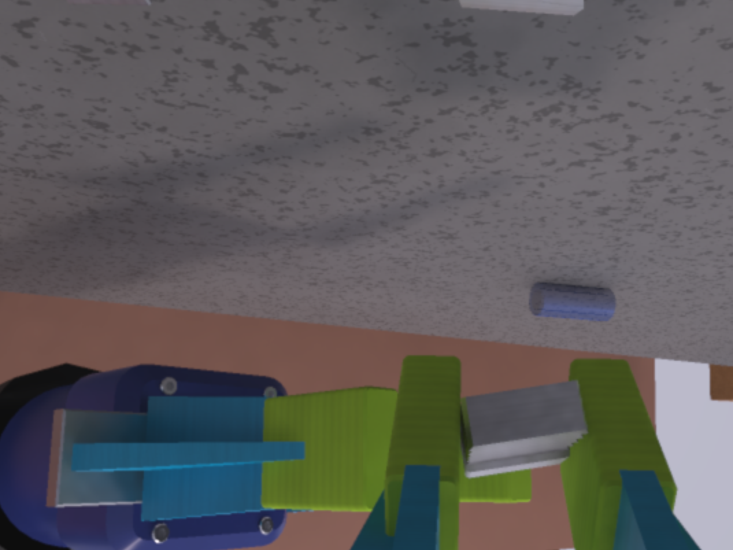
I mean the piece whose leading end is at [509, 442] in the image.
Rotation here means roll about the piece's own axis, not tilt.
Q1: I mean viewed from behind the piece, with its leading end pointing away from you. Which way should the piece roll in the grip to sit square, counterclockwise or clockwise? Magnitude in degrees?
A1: Clockwise, 10 degrees

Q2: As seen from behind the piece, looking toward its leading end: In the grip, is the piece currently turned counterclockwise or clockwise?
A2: Counterclockwise

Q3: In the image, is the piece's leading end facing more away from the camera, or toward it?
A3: Away

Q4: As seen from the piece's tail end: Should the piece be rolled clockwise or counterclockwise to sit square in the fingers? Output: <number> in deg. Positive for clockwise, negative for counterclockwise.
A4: 10

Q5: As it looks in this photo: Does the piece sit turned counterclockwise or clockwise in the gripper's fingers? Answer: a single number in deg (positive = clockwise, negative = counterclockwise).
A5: -10
